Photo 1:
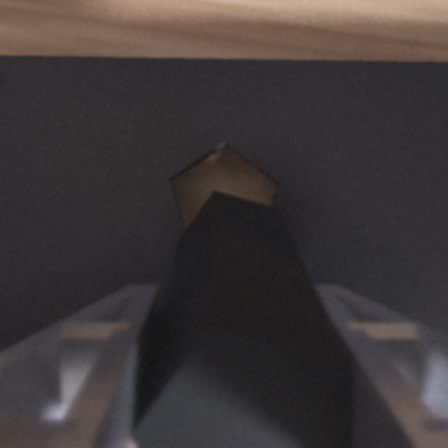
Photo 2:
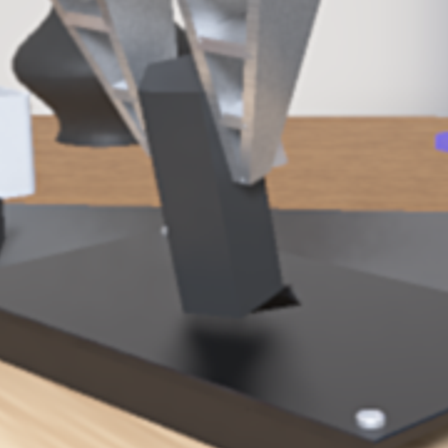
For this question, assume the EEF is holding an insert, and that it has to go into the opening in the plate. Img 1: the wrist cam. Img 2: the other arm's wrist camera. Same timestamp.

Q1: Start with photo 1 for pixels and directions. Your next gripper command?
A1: Swing the insert's back end 4 degrees to the left and 16 degrees toward the top of the picture, pivoting on its tip. Turn it 21 degrees clockwise, as seen from its back end. Shift the insert 2 mm to the left and 8 mm toward the top of the picture. Then slide it straight in.
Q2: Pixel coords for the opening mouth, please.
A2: [222, 200]
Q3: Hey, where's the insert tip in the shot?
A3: [232, 240]
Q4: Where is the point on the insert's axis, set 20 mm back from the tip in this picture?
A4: [236, 284]
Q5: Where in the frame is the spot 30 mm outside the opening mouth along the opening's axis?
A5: [209, 197]
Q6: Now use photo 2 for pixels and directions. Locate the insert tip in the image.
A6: [230, 292]
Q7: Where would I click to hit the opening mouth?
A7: [250, 297]
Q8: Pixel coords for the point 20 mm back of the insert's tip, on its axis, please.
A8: [214, 207]
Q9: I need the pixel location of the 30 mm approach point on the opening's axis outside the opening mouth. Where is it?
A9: [247, 159]
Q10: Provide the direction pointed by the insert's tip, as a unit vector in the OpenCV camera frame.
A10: [0.17, 0.87, 0.46]
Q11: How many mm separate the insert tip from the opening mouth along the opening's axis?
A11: 4 mm
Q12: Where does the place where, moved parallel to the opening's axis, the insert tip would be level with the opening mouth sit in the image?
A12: [230, 308]
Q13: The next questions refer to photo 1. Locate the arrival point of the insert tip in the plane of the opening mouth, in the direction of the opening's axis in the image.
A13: [233, 238]
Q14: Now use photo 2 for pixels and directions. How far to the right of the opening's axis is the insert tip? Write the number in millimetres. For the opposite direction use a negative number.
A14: -4
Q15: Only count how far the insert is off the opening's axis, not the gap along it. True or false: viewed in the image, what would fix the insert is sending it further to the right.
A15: True
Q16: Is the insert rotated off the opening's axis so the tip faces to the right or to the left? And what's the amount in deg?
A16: 8 degrees right
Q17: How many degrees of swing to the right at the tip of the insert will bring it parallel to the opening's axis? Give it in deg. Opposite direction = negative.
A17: -8
